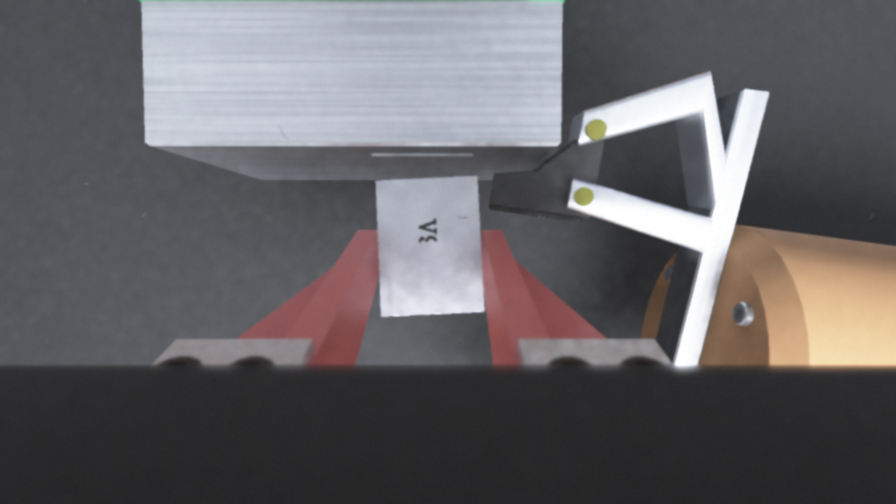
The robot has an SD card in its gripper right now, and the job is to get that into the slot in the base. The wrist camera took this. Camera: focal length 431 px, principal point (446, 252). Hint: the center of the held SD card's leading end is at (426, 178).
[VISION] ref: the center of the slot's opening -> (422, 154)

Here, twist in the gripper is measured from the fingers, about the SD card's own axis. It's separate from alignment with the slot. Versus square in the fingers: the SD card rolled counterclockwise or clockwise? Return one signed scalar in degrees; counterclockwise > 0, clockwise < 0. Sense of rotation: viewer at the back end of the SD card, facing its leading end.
0.1
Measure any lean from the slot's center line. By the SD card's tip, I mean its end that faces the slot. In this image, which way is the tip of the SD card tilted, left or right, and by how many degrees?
Left, 2.5 degrees
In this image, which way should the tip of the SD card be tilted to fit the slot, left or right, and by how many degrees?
Right, 2.5 degrees
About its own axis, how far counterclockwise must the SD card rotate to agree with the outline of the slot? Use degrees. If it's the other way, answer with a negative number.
0.0
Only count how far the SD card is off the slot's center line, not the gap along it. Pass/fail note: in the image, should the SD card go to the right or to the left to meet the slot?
To the left
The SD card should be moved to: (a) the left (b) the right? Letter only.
a
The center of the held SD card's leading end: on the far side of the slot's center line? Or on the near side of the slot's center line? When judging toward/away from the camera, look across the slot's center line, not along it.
Near side
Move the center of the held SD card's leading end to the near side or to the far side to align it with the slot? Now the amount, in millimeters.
4.2 mm to the far side
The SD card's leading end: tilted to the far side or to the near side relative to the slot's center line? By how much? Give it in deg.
5.4 deg to the far side
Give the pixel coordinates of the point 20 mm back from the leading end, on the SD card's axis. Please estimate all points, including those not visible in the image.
(430, 262)
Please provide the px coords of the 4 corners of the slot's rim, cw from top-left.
(371, 153), (472, 153), (471, 155), (373, 155)
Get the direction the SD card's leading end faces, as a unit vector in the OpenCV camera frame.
[-0.05, -1.00, 0.05]
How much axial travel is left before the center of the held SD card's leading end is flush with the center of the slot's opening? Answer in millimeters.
6.5 mm
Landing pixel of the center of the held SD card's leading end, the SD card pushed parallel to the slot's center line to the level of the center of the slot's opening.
(426, 151)
